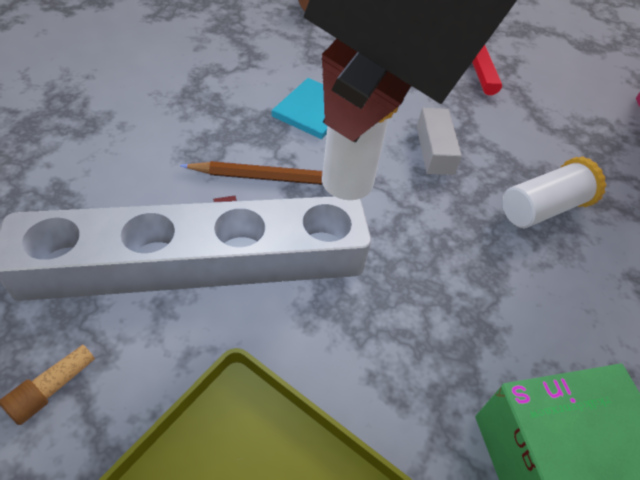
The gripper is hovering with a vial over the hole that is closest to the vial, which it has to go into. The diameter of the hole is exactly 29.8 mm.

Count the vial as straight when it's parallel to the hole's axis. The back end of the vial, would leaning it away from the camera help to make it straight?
Yes

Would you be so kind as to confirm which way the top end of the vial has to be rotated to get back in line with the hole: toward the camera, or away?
Away

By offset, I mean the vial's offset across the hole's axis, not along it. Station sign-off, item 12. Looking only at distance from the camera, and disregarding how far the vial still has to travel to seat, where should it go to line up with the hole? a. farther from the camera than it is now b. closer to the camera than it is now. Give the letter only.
b

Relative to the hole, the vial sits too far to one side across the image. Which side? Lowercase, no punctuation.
right
